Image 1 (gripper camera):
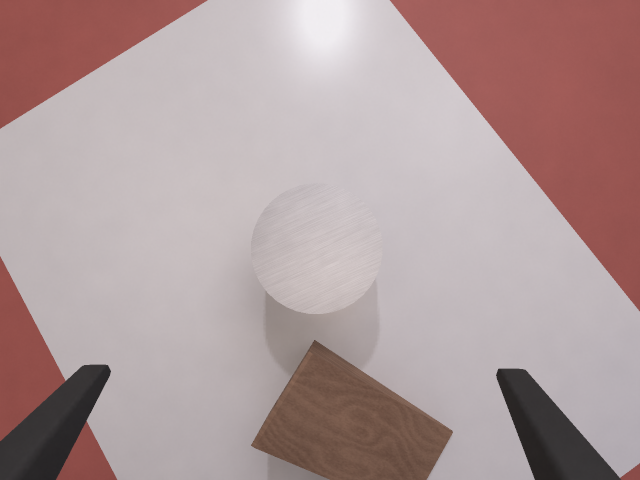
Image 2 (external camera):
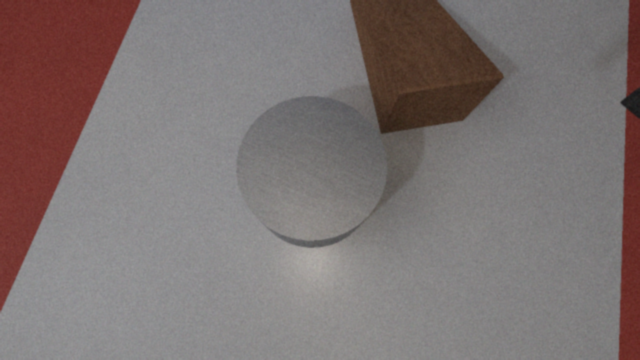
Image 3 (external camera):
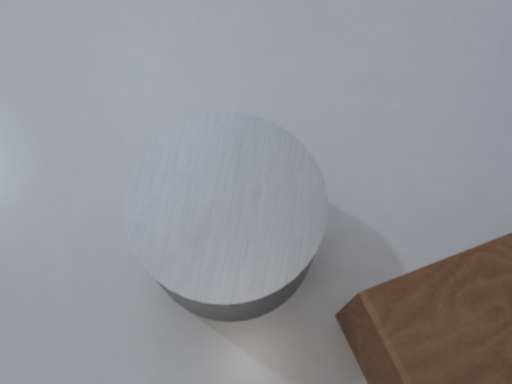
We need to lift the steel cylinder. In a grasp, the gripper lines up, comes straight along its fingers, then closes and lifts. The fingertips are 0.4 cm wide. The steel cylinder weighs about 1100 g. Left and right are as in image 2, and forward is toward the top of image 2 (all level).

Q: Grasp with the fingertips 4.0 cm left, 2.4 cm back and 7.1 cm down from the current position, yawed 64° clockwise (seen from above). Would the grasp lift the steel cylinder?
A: No.
